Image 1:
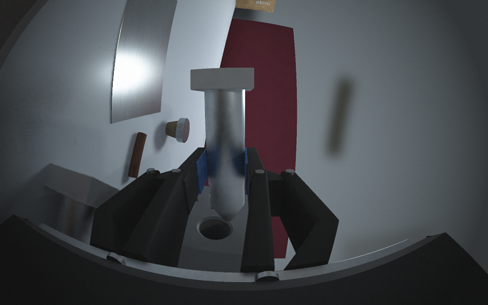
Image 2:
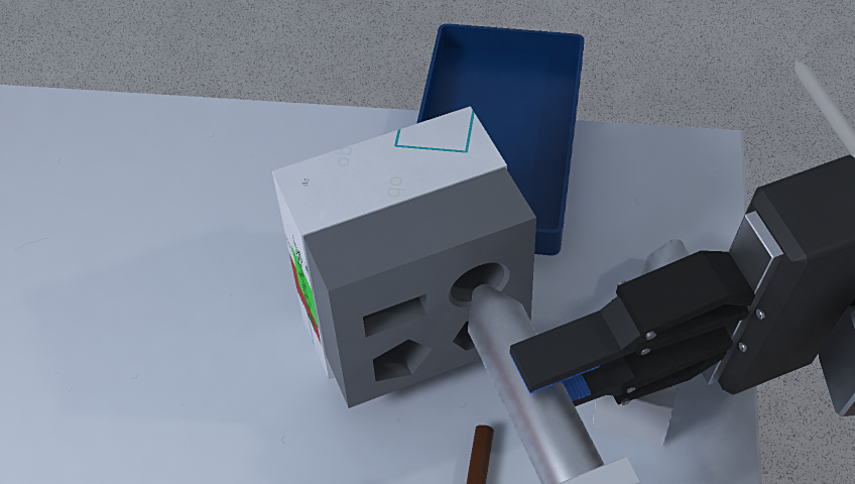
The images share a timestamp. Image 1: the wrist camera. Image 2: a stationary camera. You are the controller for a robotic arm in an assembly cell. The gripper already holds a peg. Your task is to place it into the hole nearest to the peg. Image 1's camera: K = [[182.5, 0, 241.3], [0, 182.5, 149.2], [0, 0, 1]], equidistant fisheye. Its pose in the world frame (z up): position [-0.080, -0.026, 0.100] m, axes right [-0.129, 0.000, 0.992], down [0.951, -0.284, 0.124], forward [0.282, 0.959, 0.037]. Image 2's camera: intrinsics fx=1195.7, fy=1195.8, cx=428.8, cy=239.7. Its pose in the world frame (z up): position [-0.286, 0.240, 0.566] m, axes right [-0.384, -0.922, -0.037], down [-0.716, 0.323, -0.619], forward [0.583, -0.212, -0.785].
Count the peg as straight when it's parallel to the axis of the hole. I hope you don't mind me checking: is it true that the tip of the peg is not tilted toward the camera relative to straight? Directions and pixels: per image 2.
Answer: No

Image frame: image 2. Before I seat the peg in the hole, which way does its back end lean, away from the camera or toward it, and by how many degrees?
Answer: Away from the camera, by 7.1 degrees.
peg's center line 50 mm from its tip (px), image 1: (226, 166)
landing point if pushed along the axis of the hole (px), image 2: (472, 274)

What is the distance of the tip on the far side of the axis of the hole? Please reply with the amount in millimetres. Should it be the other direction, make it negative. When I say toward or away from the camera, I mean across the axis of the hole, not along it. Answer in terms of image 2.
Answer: -11.4

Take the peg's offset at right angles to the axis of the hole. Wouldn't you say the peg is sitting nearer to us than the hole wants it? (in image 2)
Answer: Yes

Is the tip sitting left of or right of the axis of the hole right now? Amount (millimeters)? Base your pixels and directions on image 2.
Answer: left, 0.3 mm
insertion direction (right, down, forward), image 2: [-0.38, -0.72, 0.58]
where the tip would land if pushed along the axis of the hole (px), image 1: (227, 226)
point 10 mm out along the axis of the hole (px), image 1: (215, 218)
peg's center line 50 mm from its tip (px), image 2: (524, 377)
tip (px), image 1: (228, 218)

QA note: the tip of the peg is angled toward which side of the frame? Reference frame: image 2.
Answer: Right

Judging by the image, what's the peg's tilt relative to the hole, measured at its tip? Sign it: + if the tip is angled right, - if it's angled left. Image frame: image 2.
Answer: 2.2°
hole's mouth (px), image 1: (214, 227)
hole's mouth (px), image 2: (479, 285)
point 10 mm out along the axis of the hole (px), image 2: (487, 300)
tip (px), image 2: (480, 289)
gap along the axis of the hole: 9.5 mm

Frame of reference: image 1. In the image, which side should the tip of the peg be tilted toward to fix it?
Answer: Left

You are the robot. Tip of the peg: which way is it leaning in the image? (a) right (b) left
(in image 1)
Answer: a
